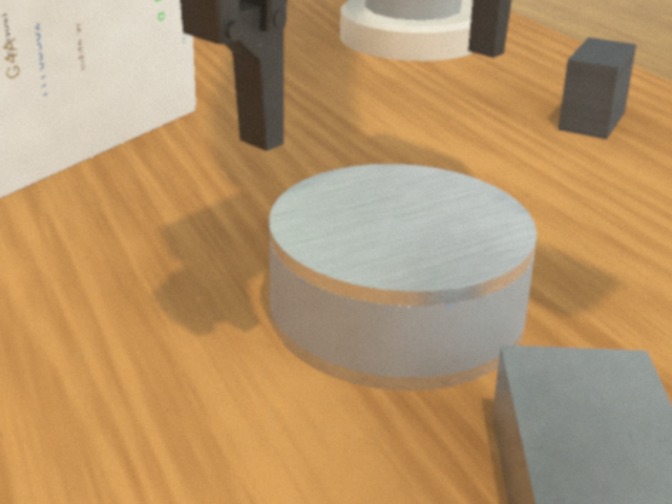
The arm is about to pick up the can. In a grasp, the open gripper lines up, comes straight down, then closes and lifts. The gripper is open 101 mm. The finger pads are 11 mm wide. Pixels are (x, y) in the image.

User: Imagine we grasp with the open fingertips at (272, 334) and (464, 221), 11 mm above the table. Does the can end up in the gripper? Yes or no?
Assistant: Yes
